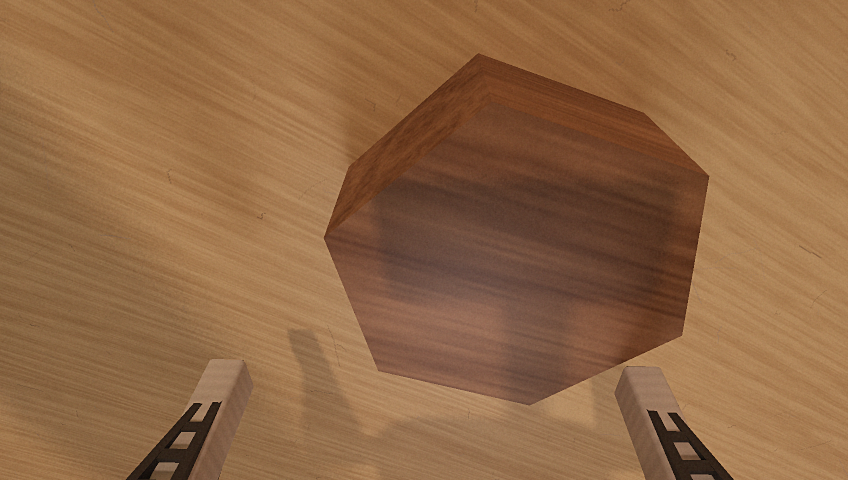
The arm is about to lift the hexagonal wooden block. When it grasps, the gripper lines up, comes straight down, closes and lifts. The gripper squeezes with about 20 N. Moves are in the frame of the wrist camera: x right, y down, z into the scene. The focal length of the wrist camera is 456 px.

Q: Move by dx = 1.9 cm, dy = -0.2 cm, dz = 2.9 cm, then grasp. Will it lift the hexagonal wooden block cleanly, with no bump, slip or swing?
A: No.

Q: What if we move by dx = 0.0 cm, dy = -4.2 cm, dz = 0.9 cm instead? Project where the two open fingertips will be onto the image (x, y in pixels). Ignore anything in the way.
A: [262, 207] and [603, 210]

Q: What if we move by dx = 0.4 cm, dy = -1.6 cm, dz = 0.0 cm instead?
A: [265, 306] and [633, 312]
